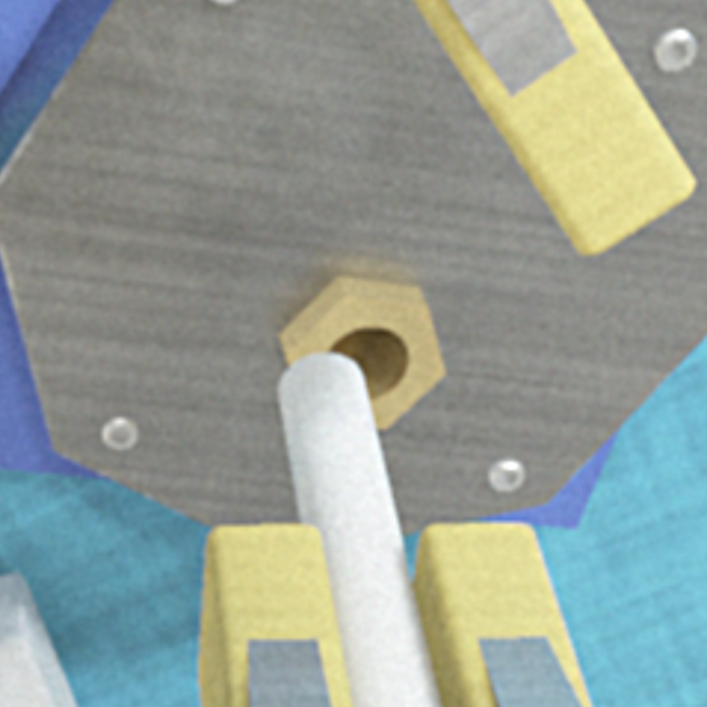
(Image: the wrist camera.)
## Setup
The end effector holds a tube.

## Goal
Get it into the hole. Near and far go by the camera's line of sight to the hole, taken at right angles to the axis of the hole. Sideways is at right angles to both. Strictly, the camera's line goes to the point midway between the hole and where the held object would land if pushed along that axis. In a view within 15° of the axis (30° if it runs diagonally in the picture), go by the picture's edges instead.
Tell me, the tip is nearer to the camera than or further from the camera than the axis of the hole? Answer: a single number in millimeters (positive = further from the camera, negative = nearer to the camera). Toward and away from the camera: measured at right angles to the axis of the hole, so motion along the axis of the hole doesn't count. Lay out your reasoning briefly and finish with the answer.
Tip at [320, 388], hole at [366, 364]
Gap along the axis ≈ 14.6 mm
Pushed straight in, it lands at [294, 316]
Its miss has a component of 70.9 px nearer to the camera
Scale that way ≈ 7.79 px/mm
Offset = 70.9 / 7.79 = 9.1 mm
=> -9.1
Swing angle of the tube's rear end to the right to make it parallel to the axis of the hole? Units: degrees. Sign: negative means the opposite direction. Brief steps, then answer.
Tip at [320, 388]
30 mm back along its center line: [362, 589]
If it were straight, that would be at [386, 571]
The difference has a component of 28.6 px to the left
At about 11.69 px/mm, that's 28.6 / 11.69 = 2.4 mm
Its rear end leans asin(2.4 / 30) = 5° that way, so its tip points to the right
=> 5
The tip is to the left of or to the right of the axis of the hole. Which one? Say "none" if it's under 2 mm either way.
Left
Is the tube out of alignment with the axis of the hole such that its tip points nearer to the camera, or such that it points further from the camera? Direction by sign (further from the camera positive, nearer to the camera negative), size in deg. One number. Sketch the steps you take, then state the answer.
Tip at [320, 388]
30 mm back along its center line: [362, 589]
If it were straight, that would be at [386, 571]
The difference has a component of 9.3 px further from the camera
At about 8.81 px/mm, that's 9.3 / 8.81 = 1.1 mm
Its rear end leans asin(1.1 / 30) = 2° that way, so its tip points nearer to the camera
=> -2
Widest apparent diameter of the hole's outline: 89 px
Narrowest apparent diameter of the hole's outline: 72 px
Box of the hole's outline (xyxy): [323, 326, 409, 401]
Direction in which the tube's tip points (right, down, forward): [0.00, -0.65, 0.76]
